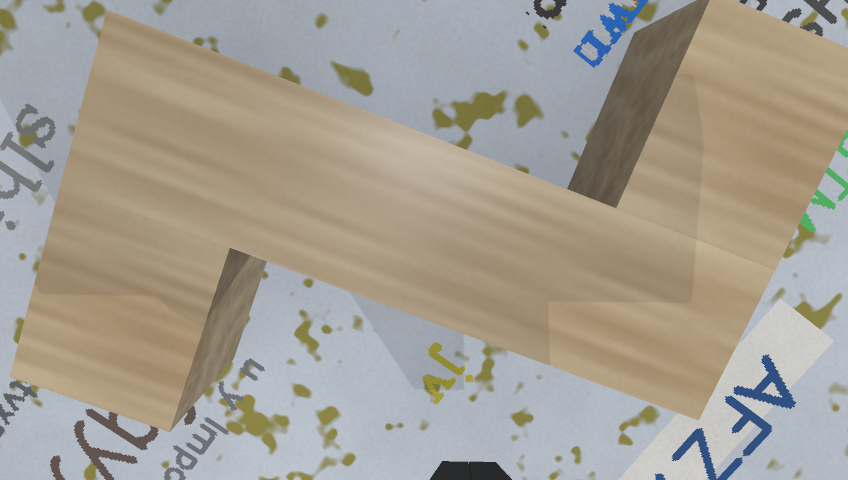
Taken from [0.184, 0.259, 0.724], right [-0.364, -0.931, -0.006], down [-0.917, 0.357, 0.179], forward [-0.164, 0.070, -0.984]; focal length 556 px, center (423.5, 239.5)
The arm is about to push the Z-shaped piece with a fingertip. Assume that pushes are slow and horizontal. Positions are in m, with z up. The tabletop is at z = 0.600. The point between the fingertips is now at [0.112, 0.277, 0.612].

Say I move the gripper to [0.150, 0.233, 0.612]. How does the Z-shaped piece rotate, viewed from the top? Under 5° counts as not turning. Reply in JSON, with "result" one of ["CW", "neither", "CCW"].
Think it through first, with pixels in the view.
The push goes from [468, 477] to [601, 250].
In the view, it goes mostly up.
The center of mass is at [422, 214].
The push's line passes right of the center of mass.
Pushing up, right of the center of mass, turns it counterclockwise.
Answer: {"result": "CCW"}

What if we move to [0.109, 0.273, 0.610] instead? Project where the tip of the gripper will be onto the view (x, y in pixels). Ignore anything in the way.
[488, 478]
